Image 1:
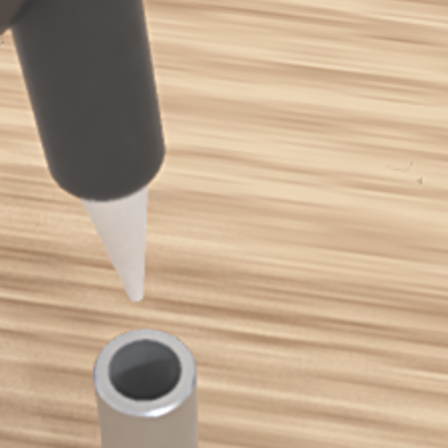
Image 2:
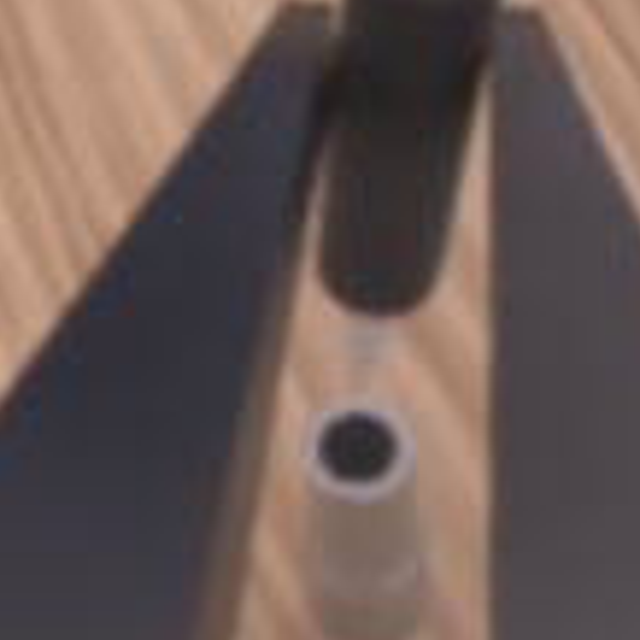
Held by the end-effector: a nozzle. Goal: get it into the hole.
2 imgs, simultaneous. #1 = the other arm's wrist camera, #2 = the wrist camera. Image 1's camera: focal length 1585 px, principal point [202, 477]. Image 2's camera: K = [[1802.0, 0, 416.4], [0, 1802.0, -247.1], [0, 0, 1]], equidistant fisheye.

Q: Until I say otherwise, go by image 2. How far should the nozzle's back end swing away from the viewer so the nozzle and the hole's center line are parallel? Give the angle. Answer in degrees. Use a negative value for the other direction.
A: +0.8
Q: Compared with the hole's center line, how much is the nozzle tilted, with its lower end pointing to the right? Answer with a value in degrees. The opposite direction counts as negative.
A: -5.6
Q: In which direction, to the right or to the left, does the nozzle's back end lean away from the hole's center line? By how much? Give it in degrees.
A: 5.6° right
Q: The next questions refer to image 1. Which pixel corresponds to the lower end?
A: [136, 294]
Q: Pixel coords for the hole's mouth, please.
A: [144, 370]
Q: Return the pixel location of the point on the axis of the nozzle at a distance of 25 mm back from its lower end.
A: [112, 184]
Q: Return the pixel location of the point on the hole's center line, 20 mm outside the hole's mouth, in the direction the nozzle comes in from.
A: [138, 287]
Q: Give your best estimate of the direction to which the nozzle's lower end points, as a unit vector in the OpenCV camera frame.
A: [0.07, 0.42, 0.91]
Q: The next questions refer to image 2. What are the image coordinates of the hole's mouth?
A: [357, 448]
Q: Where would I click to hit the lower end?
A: [357, 385]
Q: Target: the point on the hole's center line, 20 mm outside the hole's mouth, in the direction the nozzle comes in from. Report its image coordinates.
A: [352, 382]
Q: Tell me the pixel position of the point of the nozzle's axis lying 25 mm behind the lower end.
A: [373, 289]
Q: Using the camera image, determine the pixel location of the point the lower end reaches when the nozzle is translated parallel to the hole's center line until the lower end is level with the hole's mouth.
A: [362, 448]
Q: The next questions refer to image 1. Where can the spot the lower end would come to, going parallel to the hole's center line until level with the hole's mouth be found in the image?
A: [142, 373]
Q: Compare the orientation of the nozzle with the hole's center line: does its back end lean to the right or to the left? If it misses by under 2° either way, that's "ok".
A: Left
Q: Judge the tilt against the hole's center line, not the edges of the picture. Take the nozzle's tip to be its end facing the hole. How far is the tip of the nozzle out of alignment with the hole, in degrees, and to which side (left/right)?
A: 4.0 degrees, right
